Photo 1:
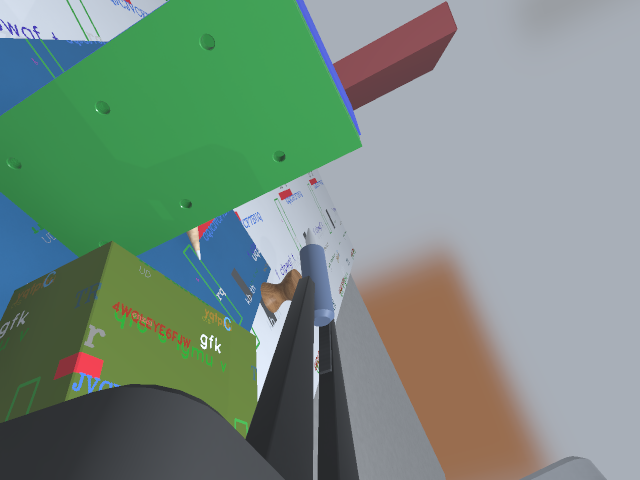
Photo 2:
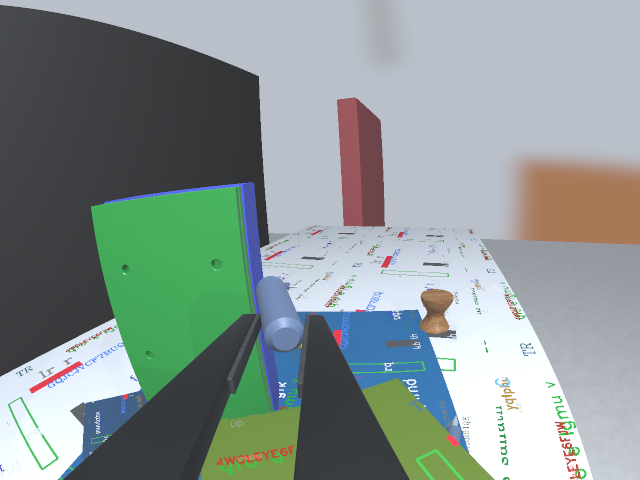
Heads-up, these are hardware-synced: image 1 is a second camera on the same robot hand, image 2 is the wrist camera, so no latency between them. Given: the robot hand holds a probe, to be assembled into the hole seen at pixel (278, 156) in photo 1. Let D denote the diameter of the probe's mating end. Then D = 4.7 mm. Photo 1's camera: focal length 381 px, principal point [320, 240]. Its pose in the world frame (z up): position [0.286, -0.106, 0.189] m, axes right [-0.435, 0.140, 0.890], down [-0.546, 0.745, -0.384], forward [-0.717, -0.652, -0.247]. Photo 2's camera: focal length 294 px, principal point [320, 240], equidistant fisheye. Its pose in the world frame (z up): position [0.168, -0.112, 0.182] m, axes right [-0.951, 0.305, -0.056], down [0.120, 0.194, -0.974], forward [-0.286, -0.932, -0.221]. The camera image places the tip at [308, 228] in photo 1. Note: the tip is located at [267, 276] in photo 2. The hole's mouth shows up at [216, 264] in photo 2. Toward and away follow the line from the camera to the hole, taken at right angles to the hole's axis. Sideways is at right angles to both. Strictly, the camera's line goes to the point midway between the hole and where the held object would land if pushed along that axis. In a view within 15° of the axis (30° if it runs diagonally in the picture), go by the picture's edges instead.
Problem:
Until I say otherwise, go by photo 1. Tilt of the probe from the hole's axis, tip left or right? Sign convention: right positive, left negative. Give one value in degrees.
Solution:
-5
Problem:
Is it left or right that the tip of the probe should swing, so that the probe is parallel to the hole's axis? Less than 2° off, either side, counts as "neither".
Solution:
Right
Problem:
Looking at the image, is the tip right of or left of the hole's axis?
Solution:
Right
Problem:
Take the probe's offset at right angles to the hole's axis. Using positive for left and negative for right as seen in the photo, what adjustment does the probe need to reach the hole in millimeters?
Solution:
+16 mm
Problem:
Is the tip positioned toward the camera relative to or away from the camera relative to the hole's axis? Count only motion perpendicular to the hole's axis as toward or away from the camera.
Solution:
Away
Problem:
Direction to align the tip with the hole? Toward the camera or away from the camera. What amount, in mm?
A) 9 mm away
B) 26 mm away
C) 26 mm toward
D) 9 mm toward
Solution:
C
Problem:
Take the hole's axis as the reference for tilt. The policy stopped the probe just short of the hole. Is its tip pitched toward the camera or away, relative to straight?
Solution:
Its tip is pitched toward the camera.
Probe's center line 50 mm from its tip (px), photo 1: [320, 314]
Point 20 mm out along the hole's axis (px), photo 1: [277, 175]
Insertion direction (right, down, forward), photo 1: [-0.04, -0.61, 0.79]
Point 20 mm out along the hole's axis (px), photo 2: [206, 277]
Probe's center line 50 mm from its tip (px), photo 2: [284, 333]
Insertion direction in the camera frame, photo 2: [-0.09, -0.22, 0.97]
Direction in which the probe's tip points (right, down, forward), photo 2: [-0.26, -0.21, 0.94]
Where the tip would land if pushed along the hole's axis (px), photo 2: [271, 260]
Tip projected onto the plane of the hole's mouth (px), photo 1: [307, 201]
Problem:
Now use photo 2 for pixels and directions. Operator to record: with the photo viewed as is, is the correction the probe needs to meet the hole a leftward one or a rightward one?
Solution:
Leftward
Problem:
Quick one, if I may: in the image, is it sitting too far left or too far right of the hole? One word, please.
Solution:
right
